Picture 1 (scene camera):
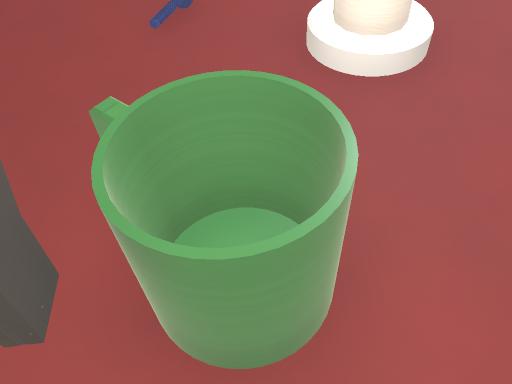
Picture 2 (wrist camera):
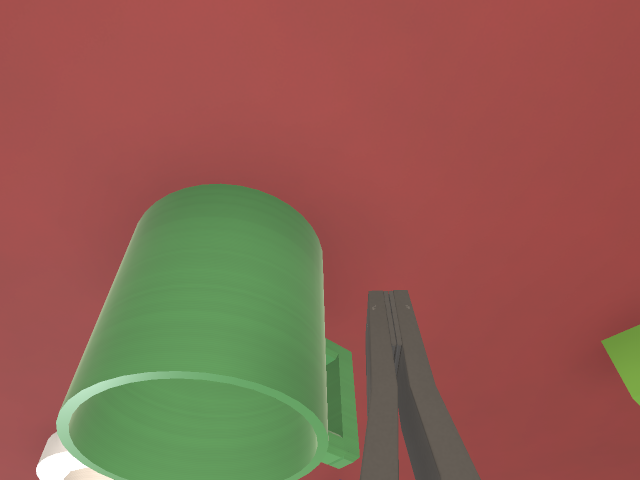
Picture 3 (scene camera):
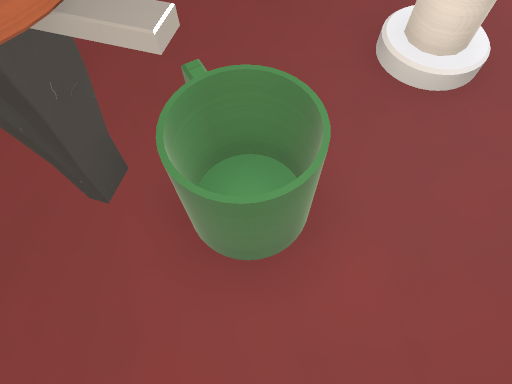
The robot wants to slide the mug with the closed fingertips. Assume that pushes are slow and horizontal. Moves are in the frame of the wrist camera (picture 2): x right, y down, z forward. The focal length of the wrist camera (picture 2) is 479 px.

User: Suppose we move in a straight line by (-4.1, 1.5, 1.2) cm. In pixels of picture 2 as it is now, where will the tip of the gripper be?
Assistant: (249, 355)

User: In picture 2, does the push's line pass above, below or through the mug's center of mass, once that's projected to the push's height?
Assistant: Above it

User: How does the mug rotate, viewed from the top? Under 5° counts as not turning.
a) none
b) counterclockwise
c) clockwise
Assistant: b

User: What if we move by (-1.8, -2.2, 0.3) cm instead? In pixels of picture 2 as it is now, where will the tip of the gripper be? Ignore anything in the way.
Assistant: (323, 238)

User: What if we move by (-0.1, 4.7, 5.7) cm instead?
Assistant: (364, 408)
